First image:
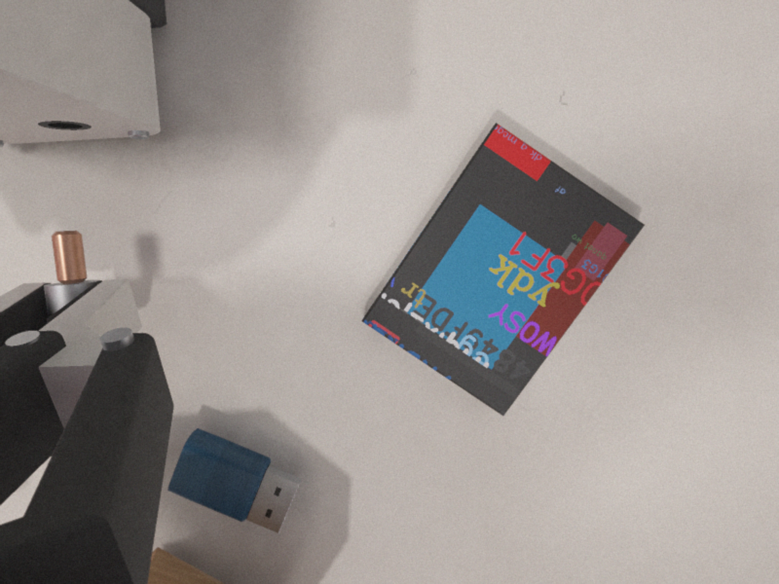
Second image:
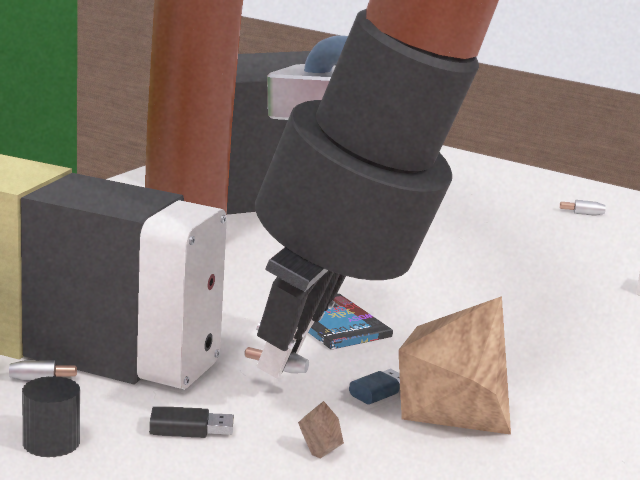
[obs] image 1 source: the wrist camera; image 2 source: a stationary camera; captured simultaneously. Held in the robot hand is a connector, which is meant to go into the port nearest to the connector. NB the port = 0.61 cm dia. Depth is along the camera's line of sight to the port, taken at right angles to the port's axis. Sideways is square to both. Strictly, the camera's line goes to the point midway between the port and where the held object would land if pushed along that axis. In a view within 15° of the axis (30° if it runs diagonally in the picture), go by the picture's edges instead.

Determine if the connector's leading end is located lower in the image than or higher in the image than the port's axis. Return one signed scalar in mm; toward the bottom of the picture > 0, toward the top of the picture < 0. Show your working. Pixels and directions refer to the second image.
Tip at x=245, y=351, port at x=208, y=342
Gap along the axis ≈ 21.6 mm
Pushed straight in, it lands at x=206, y=342
Its miss has a component of 0.7 px toward the bottom of the picture
Scale that way ≈ 1.99 px/mm
Offset = 0.7 / 1.99 = 0.4 mm
Answer: 0.4
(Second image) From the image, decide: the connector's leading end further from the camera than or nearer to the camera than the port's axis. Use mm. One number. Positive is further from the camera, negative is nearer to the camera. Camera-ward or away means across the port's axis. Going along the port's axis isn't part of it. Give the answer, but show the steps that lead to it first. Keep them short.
The second image: tip at x=245, y=351, port at x=208, y=342
The first image: tip at x=66, y=230, port at x=65, y=125
Let g be the gap along the axis, d the offset away from the second image's camera, and s the offset downward in the second image
s ≈ 0.3 mm
In the second image it looks 19.2 mm out along the axis: 0.93 g + 0.38 d = 19.2
In the first image it looks -2.0 mm across the axis (right is positive): 0.99 d + 0.12 s = -2.0
Solving: g = 21.5 mm, d = -2.1 mm
Answer: -2.1
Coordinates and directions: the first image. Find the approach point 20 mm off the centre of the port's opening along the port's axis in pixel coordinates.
x=76, y=222
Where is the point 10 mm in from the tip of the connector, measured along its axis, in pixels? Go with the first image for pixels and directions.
x=72, y=278
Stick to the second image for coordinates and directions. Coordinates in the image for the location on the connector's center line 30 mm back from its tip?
x=301, y=365
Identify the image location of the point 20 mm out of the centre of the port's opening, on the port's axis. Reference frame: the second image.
x=244, y=350
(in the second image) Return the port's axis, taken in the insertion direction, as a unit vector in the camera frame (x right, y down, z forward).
[-0.93, -0.19, 0.32]
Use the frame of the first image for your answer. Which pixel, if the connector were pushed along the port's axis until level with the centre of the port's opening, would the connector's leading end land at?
x=53, y=125
